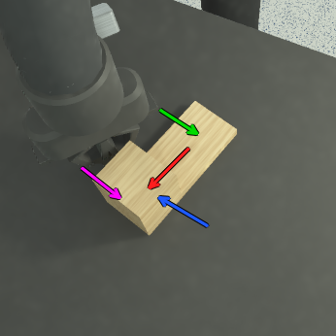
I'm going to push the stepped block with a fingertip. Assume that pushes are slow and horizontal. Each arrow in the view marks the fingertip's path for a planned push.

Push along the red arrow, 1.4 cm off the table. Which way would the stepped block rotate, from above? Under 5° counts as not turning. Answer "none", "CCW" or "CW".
none
